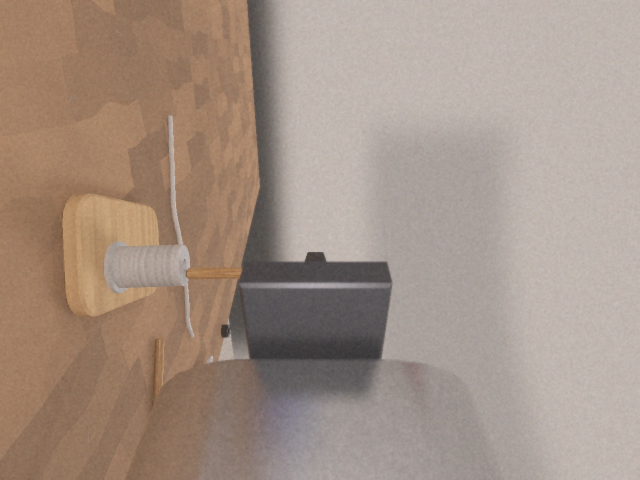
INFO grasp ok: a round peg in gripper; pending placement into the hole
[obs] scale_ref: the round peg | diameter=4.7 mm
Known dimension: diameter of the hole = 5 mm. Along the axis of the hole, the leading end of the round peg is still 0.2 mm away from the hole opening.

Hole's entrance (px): (184, 265)
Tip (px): (186, 273)
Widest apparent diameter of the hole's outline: 12 px
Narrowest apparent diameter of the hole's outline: 4 px
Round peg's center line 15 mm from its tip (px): (223, 273)
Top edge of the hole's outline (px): (184, 259)
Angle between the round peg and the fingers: 91.3°
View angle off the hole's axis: 74.2°
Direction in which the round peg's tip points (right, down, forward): [-1.00, 0.01, -0.02]
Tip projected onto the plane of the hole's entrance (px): (186, 273)
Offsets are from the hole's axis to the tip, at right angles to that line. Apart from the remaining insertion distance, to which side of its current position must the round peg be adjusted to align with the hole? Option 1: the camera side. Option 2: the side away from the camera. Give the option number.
1
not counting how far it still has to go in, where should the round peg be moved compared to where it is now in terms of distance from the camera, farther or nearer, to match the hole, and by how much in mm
nearer, 2.1 mm
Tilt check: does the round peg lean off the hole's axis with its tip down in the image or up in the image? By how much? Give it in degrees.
1.2° up
